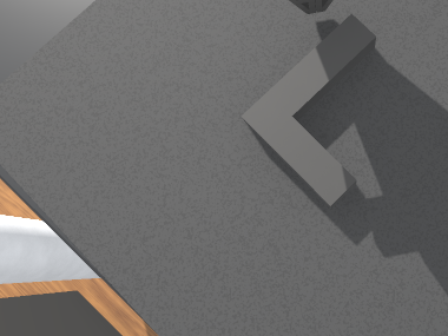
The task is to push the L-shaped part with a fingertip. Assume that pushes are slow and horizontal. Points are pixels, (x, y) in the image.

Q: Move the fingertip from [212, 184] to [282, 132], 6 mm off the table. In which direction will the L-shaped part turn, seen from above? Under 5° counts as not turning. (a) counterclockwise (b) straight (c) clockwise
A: b
